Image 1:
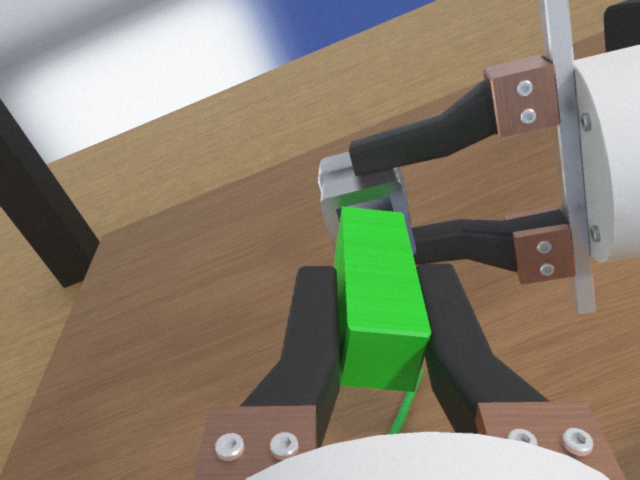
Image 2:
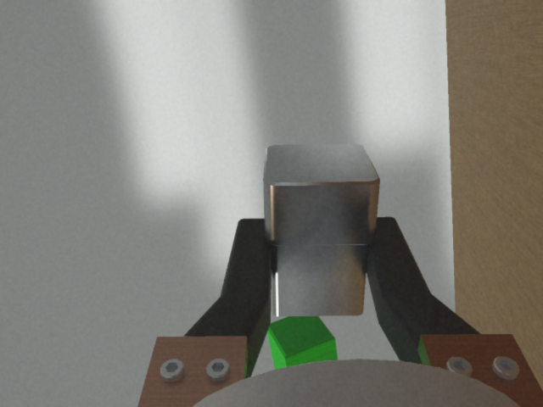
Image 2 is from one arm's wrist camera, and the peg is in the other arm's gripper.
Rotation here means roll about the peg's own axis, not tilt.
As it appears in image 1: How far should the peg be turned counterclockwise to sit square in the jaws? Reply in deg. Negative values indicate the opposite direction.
8
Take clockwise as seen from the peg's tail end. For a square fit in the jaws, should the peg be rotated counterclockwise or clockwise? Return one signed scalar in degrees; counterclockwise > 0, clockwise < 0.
8
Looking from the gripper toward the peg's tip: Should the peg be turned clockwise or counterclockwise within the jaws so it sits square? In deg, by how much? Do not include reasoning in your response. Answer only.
8 deg counterclockwise
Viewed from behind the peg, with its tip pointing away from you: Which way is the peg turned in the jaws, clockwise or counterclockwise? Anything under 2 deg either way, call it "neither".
clockwise
